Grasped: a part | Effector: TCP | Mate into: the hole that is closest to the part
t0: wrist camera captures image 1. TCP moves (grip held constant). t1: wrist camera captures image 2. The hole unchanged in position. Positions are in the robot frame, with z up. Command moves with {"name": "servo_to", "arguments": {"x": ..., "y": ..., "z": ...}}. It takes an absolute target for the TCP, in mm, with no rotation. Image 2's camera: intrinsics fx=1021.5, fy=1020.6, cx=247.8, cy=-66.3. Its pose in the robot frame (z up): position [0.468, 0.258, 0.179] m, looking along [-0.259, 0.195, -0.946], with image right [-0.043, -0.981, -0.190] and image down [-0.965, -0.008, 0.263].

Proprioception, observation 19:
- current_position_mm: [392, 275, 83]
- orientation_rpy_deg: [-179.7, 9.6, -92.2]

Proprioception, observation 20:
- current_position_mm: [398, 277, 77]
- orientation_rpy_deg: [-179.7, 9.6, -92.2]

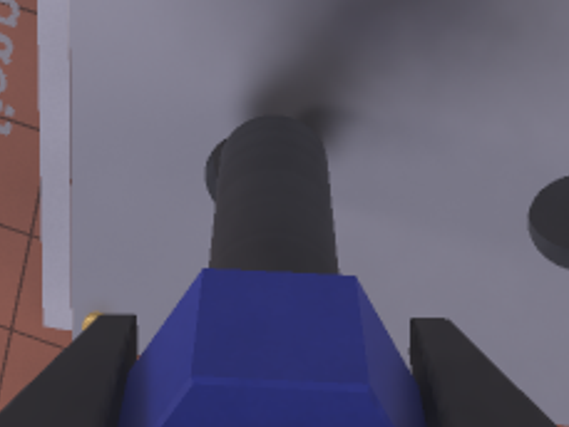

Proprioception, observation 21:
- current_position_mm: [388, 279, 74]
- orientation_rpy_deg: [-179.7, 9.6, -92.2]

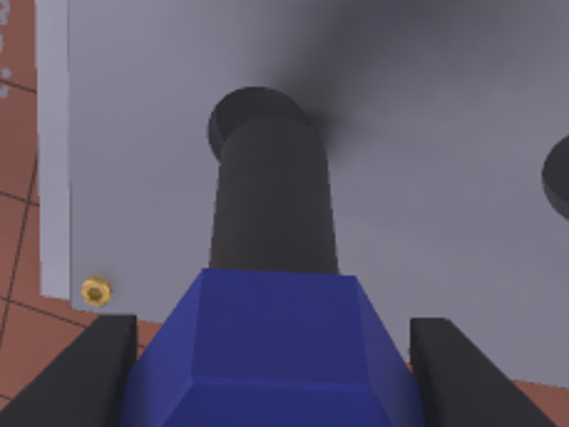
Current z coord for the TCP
74
